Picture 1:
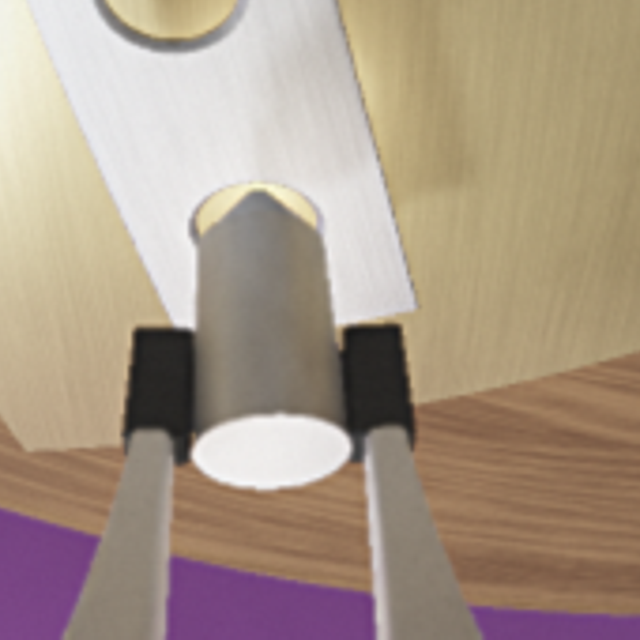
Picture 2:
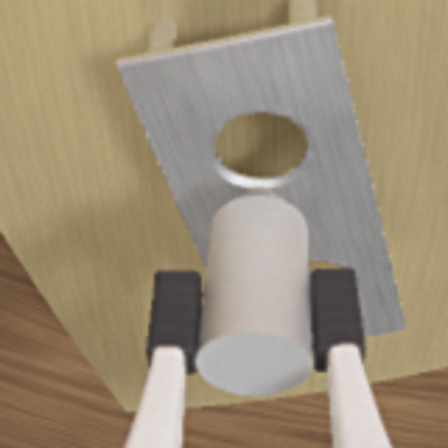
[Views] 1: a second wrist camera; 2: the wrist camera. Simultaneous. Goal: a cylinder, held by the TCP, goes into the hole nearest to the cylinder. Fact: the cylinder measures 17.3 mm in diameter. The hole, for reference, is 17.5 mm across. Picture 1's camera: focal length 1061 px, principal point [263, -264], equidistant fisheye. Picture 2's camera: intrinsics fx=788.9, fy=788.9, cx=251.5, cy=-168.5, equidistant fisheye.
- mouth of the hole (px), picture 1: [256, 230]
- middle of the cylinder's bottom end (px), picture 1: [258, 197]
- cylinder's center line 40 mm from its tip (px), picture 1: [271, 444]
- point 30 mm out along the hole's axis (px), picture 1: [257, 392]
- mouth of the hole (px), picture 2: [261, 150]
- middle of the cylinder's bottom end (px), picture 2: [260, 194]
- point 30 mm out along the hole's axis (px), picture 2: [264, 273]
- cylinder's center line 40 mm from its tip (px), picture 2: [254, 358]
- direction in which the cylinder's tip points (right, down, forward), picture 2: [0.03, -0.26, 0.97]
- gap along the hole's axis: 2.5 mm
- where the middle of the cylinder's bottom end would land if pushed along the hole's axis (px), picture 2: [260, 185]
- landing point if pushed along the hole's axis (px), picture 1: [258, 185]

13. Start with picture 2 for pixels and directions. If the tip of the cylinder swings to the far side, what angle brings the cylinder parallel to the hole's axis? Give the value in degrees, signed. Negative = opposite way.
-4

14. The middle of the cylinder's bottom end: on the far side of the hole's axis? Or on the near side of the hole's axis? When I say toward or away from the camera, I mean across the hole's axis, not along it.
far side

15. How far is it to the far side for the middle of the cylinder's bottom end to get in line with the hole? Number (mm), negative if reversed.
-9.1
